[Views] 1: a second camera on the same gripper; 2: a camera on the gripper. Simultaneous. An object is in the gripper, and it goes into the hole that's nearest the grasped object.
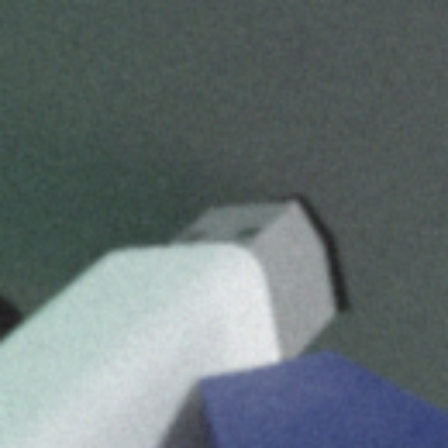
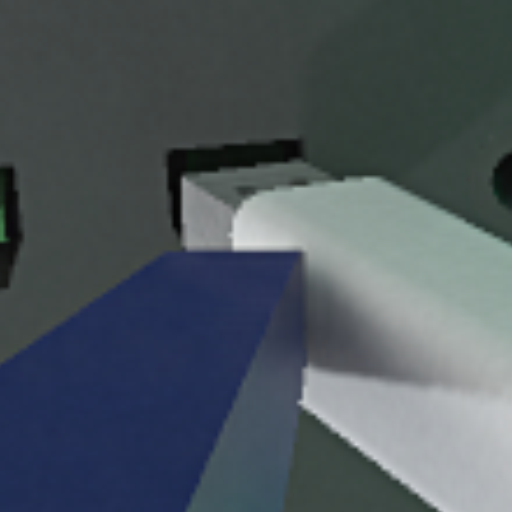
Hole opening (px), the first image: [269, 265]
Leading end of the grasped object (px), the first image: [265, 260]
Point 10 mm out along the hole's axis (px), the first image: [263, 313]
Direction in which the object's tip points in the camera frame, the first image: [0.44, -0.41, 0.80]
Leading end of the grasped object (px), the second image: [242, 224]
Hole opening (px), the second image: [239, 206]
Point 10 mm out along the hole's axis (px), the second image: [245, 252]
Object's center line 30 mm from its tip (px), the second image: [452, 357]
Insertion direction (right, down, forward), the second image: [-0.15, -0.31, 0.94]
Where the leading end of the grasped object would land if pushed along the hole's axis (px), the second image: [241, 217]
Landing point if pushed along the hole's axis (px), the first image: [266, 253]
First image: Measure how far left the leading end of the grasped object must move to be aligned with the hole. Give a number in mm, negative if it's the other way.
-0.3
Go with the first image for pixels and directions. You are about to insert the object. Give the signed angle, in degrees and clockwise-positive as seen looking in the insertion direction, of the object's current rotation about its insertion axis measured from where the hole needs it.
+2.8°
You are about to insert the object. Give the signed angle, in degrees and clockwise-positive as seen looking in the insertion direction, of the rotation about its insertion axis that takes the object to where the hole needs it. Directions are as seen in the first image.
-2.8°
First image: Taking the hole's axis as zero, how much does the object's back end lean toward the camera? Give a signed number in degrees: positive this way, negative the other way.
-7.2
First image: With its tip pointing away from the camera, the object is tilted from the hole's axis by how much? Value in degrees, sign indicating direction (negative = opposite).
-7.2
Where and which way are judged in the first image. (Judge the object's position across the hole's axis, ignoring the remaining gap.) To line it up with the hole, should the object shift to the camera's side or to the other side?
the other side
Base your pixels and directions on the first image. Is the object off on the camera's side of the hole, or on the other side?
the camera's side
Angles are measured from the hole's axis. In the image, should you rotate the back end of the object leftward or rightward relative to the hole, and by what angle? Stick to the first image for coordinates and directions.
Rightward, 17.6°
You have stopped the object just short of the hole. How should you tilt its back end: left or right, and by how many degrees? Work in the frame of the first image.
Right, 17.6°
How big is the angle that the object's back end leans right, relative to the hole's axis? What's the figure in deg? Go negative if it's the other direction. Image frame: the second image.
18.9
